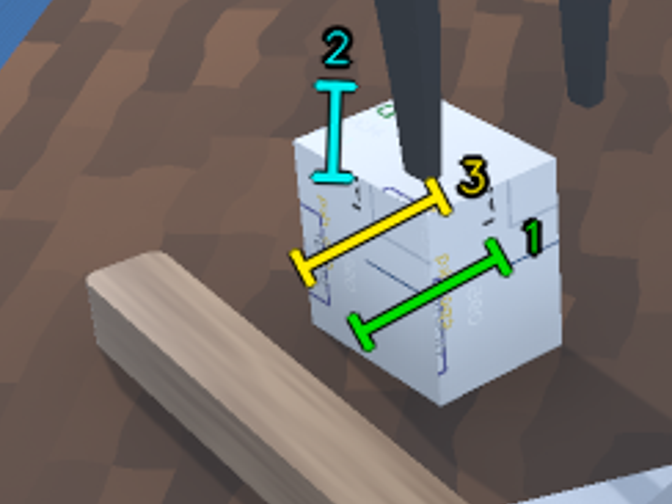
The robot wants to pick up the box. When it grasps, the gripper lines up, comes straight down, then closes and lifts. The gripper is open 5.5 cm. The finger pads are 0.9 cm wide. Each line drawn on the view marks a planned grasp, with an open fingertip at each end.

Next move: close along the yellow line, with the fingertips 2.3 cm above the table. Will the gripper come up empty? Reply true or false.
false
